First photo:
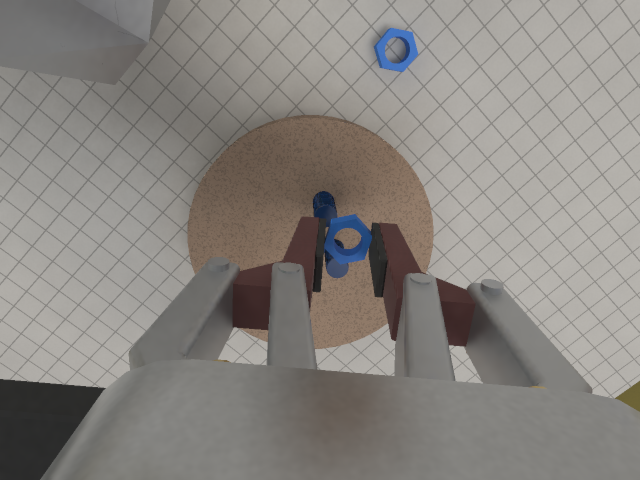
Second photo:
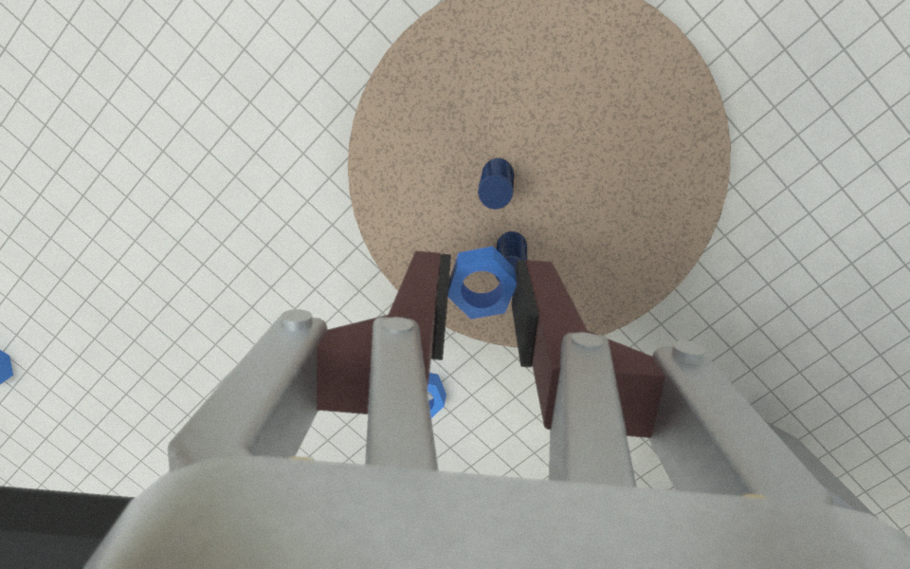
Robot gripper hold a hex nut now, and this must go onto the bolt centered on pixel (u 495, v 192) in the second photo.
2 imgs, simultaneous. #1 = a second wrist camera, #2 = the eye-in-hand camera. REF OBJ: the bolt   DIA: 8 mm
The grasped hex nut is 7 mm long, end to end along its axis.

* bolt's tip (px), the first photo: (337, 268)
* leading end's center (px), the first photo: (347, 235)
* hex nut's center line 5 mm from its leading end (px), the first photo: (347, 240)
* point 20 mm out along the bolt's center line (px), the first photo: (341, 295)
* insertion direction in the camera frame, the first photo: [-0.03, -0.35, 0.94]
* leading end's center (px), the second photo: (481, 275)
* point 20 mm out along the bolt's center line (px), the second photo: (491, 219)
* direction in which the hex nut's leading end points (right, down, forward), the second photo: [0.04, -0.45, 0.89]
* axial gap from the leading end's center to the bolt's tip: 11 mm
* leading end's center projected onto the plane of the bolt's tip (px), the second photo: (484, 258)
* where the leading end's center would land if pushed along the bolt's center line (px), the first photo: (344, 225)
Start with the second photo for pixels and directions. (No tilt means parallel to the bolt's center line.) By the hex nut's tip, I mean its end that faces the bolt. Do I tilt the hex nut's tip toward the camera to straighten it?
No.
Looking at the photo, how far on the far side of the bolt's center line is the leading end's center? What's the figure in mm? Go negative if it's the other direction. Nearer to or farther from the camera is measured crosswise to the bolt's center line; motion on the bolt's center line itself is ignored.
16
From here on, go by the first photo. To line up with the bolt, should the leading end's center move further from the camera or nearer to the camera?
further
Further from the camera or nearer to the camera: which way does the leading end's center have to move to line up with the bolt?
further
